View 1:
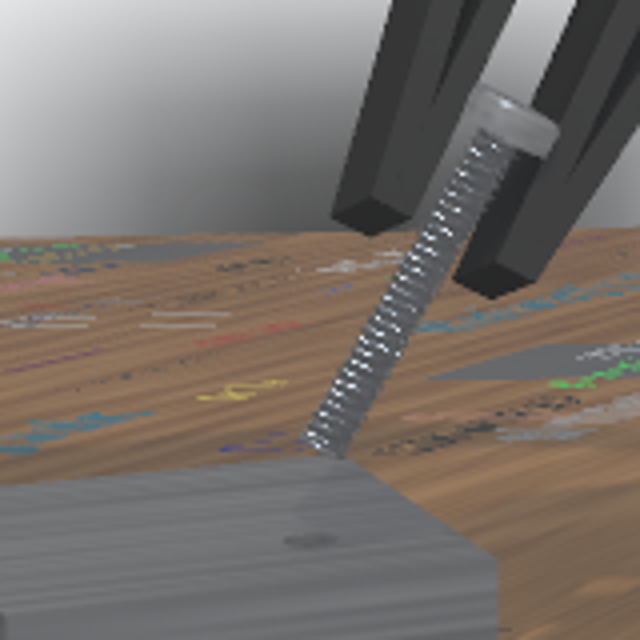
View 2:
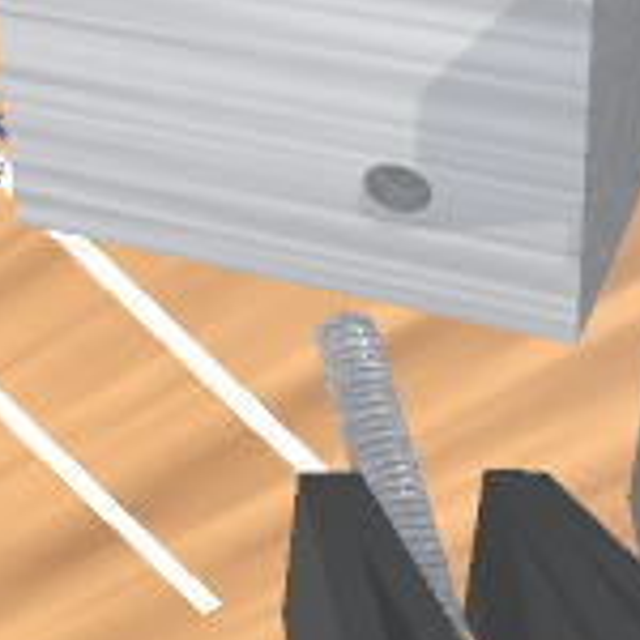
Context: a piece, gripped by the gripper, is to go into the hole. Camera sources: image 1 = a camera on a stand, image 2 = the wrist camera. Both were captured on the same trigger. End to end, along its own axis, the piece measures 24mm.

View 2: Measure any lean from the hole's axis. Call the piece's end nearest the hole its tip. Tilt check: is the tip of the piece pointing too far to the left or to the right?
left
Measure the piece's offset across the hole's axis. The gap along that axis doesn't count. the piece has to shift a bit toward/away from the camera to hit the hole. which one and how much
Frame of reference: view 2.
toward, 3.8 mm
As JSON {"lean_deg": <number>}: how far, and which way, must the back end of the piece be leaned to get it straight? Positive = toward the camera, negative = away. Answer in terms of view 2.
{"lean_deg": -3}
